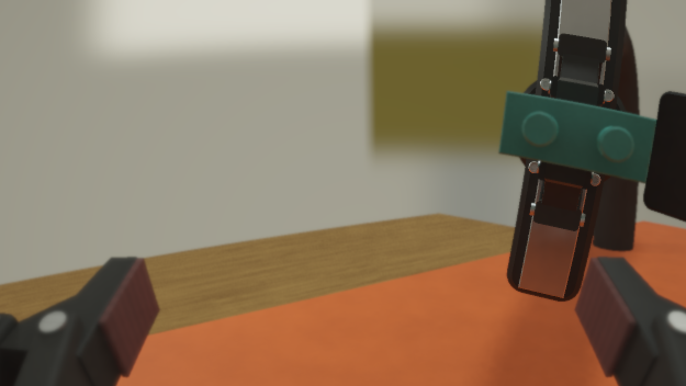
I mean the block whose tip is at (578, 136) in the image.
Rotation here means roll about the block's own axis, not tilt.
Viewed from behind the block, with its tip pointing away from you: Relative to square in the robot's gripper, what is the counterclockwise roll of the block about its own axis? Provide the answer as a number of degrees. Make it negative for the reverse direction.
0
